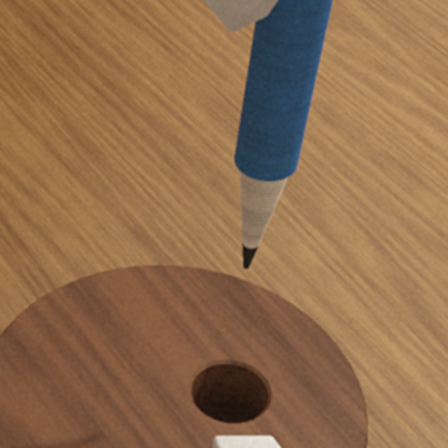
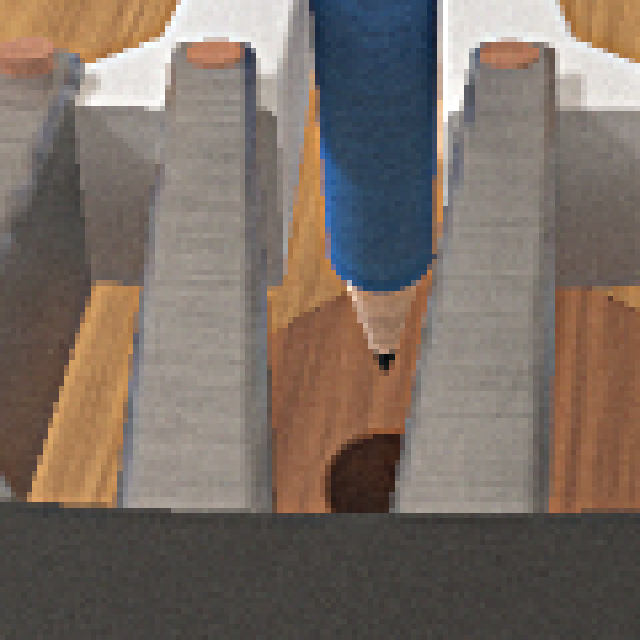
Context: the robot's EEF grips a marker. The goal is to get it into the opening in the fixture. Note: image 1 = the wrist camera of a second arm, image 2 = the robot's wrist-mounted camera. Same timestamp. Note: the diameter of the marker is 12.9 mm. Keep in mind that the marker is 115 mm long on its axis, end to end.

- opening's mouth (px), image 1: (230,391)
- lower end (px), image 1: (246,267)
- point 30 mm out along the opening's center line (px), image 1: (245,310)
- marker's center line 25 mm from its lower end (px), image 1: (262,180)
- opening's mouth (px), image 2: (389,484)
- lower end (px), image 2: (385,368)
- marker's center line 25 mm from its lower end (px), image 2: (382,271)
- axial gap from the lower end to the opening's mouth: 42.3 mm
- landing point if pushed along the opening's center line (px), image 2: (388,497)
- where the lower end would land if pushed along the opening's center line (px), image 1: (223,385)
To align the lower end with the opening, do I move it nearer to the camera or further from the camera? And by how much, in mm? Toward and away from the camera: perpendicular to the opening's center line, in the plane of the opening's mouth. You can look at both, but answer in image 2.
2.4 mm further
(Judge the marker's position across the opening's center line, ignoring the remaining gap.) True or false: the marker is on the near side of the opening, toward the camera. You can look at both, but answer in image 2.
True
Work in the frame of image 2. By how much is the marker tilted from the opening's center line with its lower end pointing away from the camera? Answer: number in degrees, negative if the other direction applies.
0
